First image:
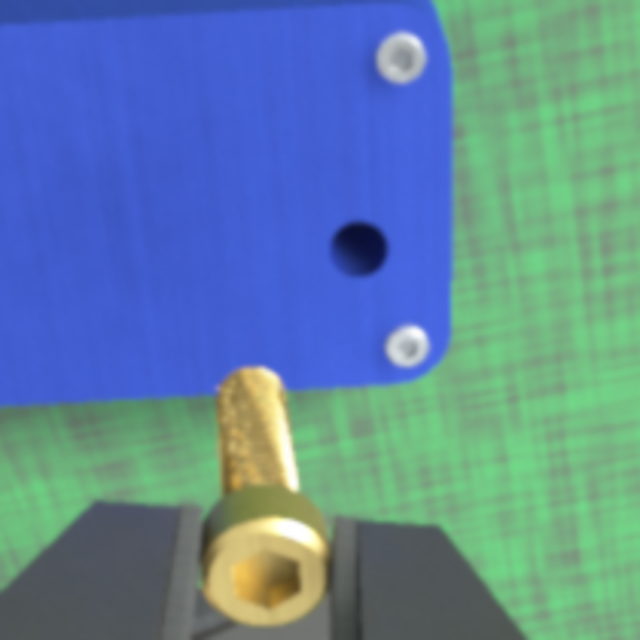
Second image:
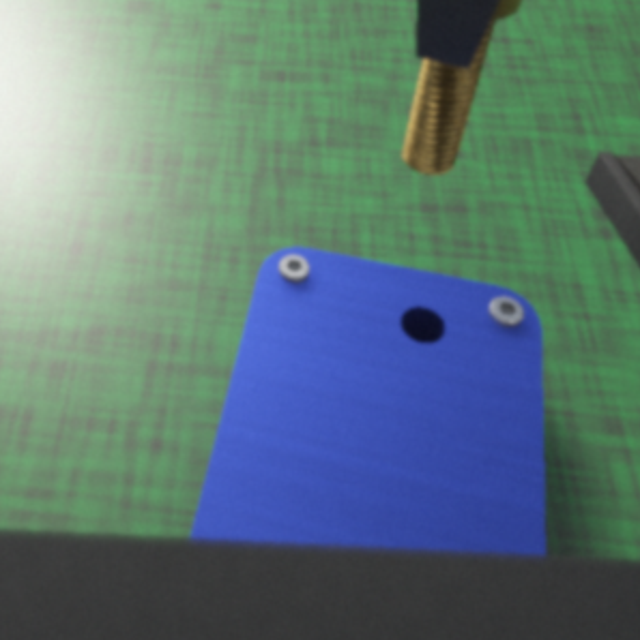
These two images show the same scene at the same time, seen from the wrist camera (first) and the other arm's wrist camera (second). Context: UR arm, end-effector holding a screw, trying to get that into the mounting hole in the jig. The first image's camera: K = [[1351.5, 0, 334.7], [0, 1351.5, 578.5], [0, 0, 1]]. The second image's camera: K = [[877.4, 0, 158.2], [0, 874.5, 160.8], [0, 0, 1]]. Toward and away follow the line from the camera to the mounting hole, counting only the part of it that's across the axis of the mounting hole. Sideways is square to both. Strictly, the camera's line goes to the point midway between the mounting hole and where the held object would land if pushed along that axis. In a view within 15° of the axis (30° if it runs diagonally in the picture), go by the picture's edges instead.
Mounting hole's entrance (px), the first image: (358, 249)
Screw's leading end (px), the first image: (250, 396)
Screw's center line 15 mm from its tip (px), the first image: (259, 491)
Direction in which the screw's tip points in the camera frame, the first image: [-0.09, -0.59, 0.80]
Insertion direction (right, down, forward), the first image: [-0.02, -0.59, 0.81]
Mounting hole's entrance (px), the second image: (422, 324)
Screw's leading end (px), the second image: (428, 159)
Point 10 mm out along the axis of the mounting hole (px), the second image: (434, 287)
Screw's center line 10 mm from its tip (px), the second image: (446, 88)
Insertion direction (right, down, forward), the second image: [0.04, 0.70, 0.72]
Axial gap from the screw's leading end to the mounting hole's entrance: 46.2 mm
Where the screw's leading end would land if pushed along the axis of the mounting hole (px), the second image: (371, 372)
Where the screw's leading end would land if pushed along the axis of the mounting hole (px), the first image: (262, 198)

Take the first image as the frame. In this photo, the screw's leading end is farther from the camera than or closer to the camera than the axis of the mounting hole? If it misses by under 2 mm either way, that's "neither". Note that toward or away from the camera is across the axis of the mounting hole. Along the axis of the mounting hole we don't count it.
Closer

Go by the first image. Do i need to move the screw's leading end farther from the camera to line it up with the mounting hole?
Yes

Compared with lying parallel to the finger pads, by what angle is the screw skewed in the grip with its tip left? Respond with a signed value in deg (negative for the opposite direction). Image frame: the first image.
5.4

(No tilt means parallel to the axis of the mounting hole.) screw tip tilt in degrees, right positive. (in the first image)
-4.2

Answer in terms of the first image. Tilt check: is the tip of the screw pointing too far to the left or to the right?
left

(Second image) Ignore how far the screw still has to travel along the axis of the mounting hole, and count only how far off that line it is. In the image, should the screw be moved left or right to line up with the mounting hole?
Right
